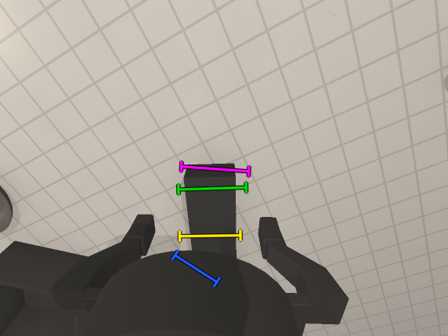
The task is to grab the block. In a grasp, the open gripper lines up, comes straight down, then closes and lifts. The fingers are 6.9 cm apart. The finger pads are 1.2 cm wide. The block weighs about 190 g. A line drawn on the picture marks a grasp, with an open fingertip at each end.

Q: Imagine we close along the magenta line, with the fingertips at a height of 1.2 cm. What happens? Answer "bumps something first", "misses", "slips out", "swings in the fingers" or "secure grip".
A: secure grip
